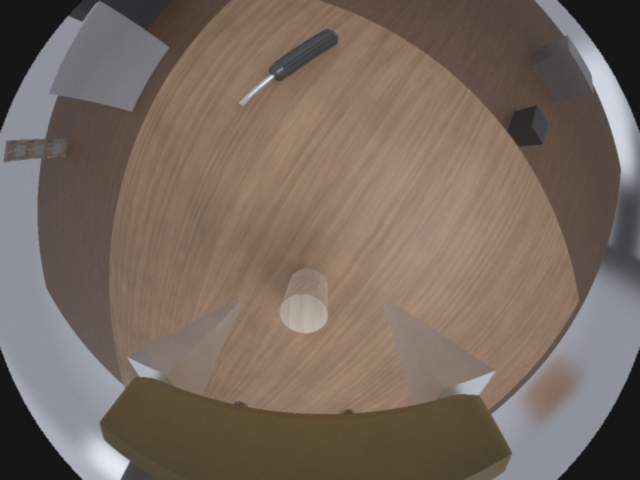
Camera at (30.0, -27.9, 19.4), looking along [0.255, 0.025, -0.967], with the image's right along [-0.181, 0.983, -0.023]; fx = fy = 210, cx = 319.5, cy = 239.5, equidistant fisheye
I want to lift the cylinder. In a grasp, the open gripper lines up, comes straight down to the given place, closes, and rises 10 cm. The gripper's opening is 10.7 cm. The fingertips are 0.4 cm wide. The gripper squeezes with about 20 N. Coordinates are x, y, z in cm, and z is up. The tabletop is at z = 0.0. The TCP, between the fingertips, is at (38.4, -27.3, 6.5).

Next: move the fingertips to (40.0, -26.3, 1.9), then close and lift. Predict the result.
It's held firmly, and lifts cleanly.

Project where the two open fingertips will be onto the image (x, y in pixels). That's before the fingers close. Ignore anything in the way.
(266, 294) and (376, 294)

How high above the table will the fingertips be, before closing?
1.9 cm

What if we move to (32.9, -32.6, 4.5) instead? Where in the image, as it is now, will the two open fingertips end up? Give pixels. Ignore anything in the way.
(196, 217) and (327, 213)

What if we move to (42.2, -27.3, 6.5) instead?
(241, 338) and (369, 342)

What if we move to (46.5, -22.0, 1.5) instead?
(300, 346) and (392, 343)

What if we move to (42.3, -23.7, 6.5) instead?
(282, 348) and (406, 345)

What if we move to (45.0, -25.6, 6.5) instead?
(260, 363) and (377, 364)

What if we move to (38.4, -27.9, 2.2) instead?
(251, 277) and (366, 278)

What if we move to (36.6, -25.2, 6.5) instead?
(268, 287) and (416, 285)
